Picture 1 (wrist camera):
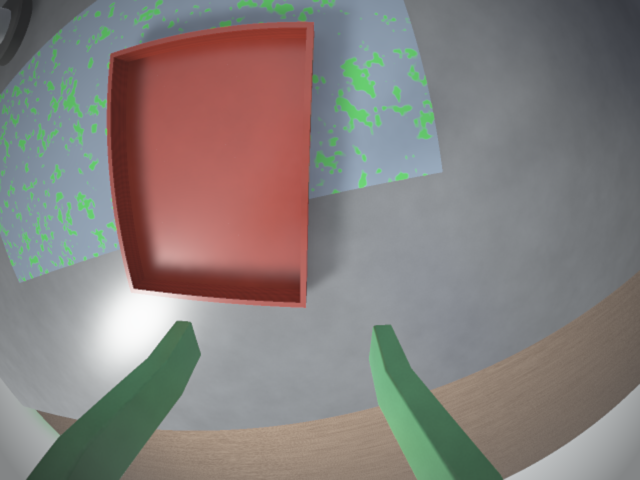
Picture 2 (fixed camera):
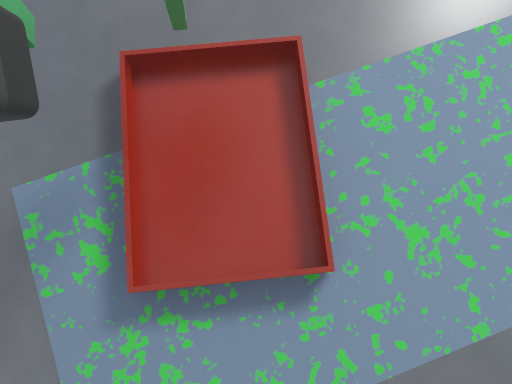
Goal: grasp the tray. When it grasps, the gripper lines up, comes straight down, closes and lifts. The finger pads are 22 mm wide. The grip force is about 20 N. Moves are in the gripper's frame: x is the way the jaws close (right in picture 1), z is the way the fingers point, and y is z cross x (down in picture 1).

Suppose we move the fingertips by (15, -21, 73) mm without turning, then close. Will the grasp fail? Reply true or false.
false

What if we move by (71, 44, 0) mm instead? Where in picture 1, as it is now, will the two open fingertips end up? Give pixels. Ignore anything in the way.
(336, 400) and (472, 384)

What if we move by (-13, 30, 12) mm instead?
(195, 362) and (339, 369)

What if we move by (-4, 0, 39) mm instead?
(212, 299) and (352, 301)

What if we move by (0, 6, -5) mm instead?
(196, 354) and (371, 359)

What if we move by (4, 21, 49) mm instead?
(234, 317) and (362, 318)

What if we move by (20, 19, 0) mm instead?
(240, 368) and (404, 367)

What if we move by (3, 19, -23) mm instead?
(197, 398) and (379, 404)

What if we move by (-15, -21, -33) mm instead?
(127, 344) and (348, 361)
